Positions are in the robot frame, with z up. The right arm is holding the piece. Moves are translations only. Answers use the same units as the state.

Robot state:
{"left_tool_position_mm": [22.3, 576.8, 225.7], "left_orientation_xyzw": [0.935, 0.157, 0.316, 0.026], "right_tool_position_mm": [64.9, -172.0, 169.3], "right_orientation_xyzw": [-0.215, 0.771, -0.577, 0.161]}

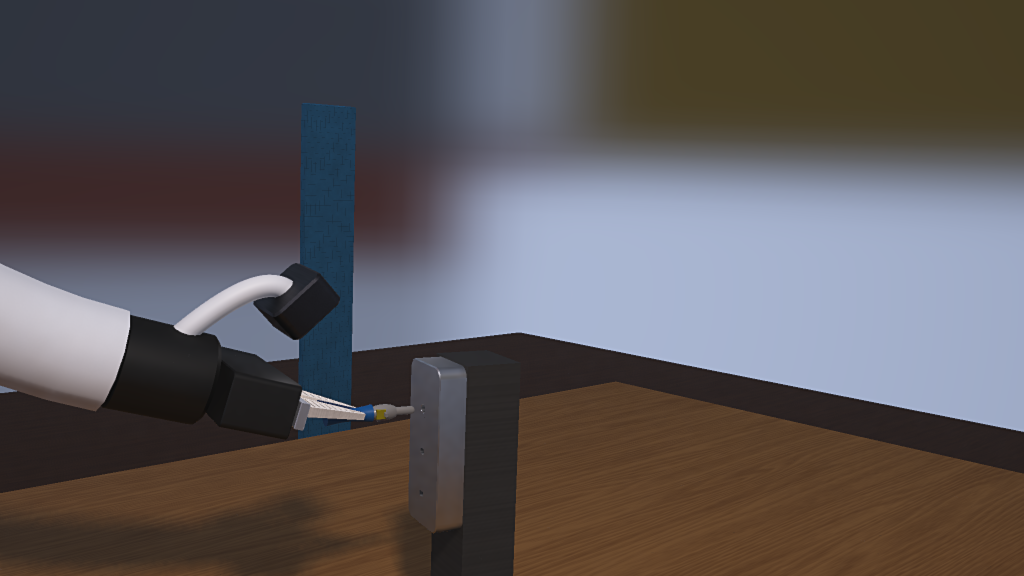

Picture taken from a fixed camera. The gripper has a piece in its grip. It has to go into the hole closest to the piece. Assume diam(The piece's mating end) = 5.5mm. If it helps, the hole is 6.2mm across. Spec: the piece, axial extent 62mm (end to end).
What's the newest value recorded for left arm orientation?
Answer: [0.935, 0.157, 0.316, 0.026]

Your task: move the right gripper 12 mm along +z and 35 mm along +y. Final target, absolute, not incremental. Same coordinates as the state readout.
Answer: [64.9, -137.0, 181.3]
